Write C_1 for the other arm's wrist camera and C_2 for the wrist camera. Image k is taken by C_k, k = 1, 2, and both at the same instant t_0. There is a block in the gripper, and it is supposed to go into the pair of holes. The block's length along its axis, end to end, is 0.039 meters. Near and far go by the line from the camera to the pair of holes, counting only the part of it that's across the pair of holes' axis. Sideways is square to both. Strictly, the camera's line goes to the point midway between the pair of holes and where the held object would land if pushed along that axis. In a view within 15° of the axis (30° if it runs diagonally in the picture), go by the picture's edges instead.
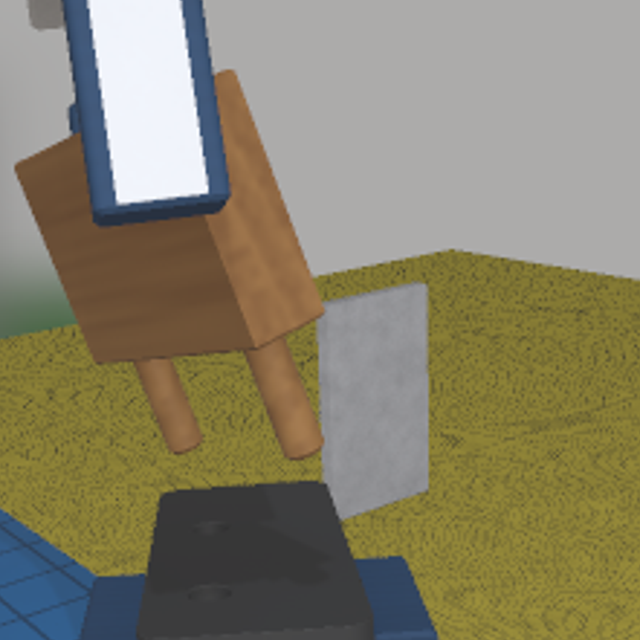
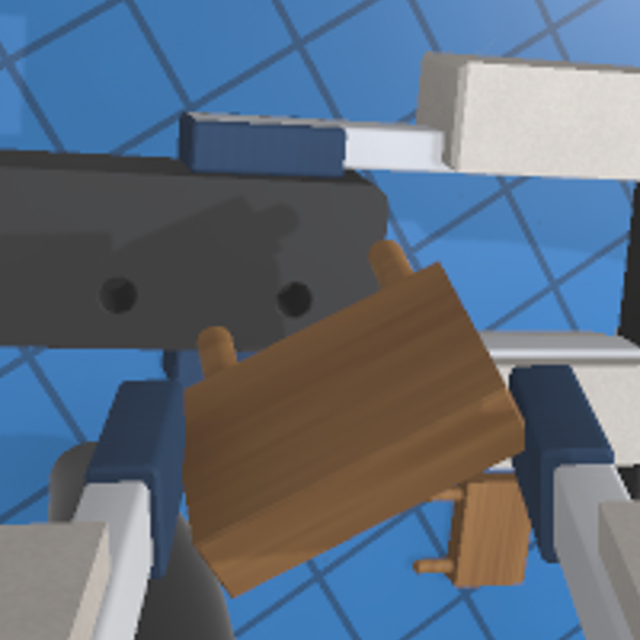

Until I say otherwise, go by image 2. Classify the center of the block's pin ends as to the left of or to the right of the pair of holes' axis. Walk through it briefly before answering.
Leading end at (298, 295), pair of holes at (207, 298)
Gap along the axis ≈ 15.3 mm
Pushed straight in, it lands at (278, 267)
Its miss has a component of 76.9 px right
Scale that way ≈ 7.15 px/mm
Offset = 76.9 / 7.15 = 10.8 mm
So: right
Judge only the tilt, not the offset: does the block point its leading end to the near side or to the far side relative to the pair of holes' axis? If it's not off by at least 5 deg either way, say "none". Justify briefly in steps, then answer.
If it were straight, the block would be seen about 19° from end-on
It's seen about 34° from end-on
Its rear end leans 34 - 19 = 15° to the far side, so its leading end points to the near side
So: near side
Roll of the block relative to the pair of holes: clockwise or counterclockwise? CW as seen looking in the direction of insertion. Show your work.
Across its leading end, its midline runs from (198, 345) to (398, 244)
Matched to the pair of holes, that would run from (187, 293) to (405, 296)
So it's rolled about 33° counterclockwise
So: counterclockwise
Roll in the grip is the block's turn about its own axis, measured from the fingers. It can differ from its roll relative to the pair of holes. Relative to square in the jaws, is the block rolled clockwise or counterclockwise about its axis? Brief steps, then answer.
Across its leading end, its midline runs from (198, 345) to (398, 244)
Square in the fingers, that would run from (186, 311) to (407, 279)
So it's rolled about 23° counterclockwise
So: counterclockwise
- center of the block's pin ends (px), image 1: (242, 451)
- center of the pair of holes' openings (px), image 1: (209, 557)
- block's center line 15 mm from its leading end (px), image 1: (193, 328)
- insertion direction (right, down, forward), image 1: [0.06, 0.99, 0.15]
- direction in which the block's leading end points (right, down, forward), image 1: [0.36, 0.92, 0.17]
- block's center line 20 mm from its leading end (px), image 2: (330, 386)
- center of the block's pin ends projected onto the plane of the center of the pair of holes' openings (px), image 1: (251, 581)
